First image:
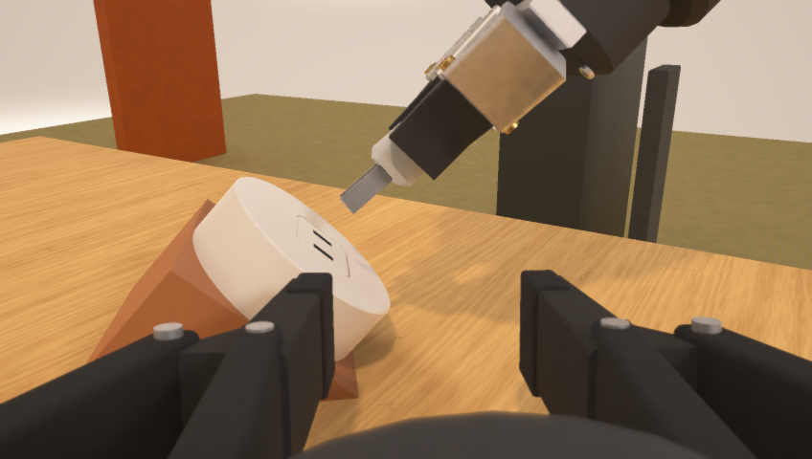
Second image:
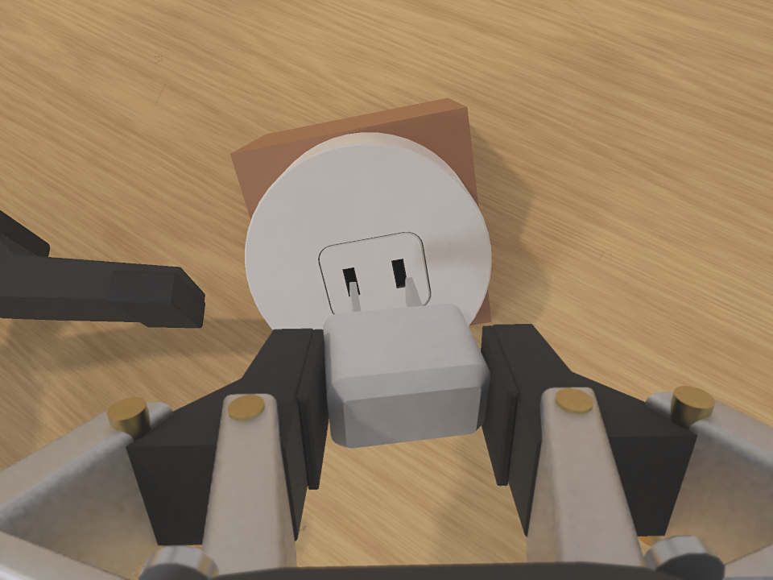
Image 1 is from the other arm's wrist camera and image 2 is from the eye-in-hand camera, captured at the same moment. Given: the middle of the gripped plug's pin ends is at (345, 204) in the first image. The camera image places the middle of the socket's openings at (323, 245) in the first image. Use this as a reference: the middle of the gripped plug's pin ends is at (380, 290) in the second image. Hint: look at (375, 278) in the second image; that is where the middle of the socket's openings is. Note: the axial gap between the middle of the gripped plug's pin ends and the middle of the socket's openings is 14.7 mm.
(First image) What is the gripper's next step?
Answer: Swing the gripped plug's rear end 7 degrees left and 8 degrees toward the camera, pivoting on its tip. Turn it 9 degrees counterclockwise, as seen from its rear end. Shift the gripped plug 3.1 mm right and 1.3 mm toward the camera. Then slide it straight in.

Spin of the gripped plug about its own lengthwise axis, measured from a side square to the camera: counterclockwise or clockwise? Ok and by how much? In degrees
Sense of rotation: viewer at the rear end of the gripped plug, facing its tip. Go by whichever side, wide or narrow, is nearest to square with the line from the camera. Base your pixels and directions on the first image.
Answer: 5 degrees counterclockwise
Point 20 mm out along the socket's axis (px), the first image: (363, 199)
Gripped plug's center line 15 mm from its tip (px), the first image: (380, 174)
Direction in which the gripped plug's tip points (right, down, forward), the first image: [-0.75, 0.66, 0.00]
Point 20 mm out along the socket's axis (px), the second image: (373, 313)
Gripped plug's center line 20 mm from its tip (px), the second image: (394, 344)
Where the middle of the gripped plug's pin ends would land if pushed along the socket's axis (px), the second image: (381, 267)
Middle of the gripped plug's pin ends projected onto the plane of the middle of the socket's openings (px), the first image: (316, 237)

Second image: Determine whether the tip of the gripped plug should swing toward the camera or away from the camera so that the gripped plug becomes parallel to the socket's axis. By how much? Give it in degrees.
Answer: 7 degrees away

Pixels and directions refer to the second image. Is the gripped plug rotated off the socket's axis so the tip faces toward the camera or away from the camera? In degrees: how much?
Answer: 7 degrees toward
